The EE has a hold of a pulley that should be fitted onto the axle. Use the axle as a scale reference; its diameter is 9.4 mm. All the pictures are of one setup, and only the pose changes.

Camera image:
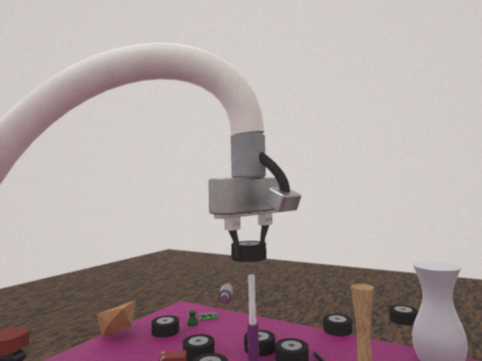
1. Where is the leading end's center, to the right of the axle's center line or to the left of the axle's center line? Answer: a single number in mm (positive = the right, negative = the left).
-2.7
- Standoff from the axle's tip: 24.0 mm

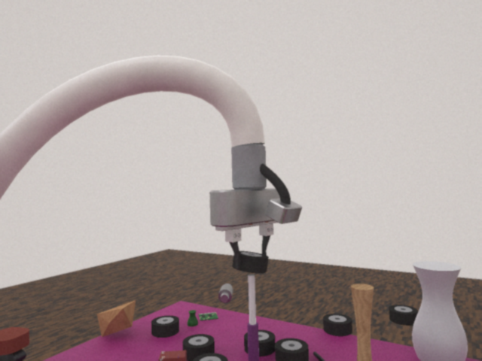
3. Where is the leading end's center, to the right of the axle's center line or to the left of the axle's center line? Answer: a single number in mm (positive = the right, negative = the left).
-2.8
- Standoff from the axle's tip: 8.2 mm

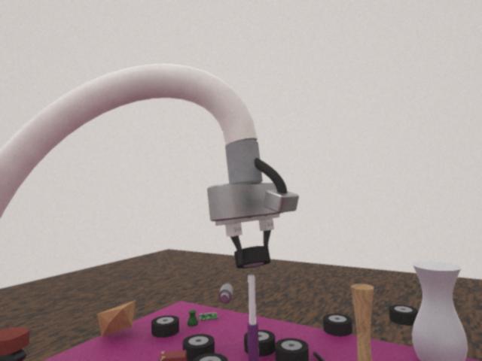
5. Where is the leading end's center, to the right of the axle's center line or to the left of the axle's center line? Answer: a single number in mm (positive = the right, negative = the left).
3.6
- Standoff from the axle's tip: 14.5 mm

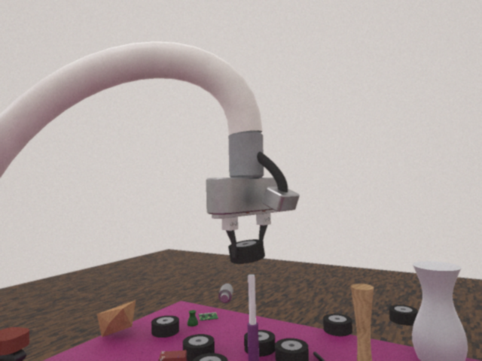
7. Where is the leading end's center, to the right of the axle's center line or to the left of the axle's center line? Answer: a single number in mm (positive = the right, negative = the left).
-4.3
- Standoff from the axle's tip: 24.3 mm

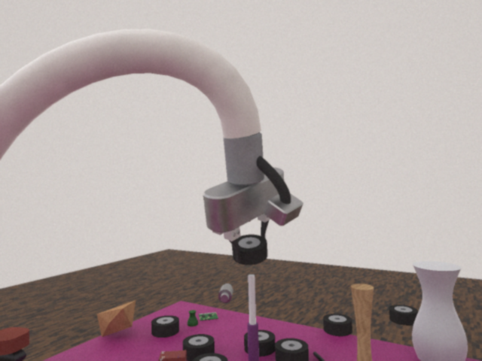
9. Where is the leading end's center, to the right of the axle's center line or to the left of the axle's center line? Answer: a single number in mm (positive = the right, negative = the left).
-0.8
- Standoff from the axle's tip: 27.5 mm

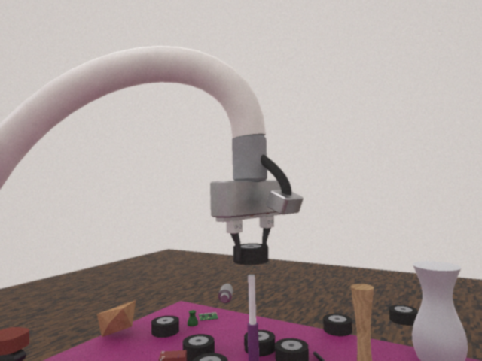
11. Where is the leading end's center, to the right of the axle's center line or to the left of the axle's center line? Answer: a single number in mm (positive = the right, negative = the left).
0.0
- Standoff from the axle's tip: 20.1 mm

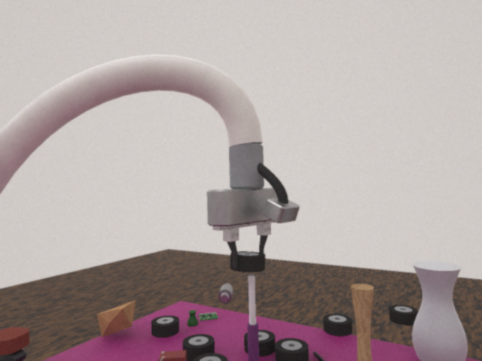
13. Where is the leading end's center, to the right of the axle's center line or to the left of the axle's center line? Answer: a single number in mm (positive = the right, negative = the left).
-5.4
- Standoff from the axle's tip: 8.8 mm

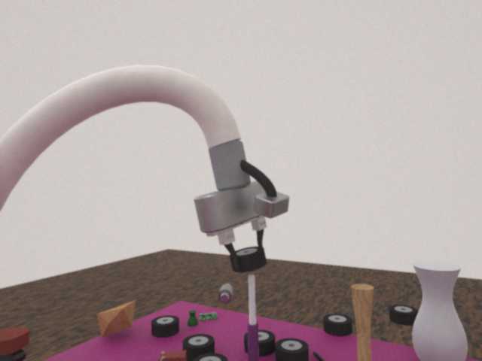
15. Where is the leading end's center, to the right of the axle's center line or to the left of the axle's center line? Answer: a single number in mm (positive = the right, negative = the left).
-2.0
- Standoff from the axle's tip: 12.9 mm
